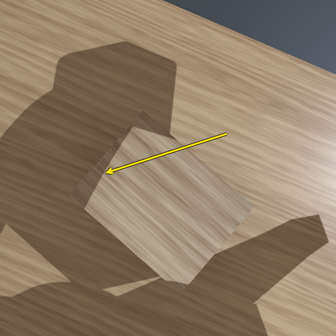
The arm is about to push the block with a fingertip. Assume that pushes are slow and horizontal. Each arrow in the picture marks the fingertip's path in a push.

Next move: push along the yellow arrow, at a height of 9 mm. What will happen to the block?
It slides, and turns counterclockwise by about 50° (seen from above).
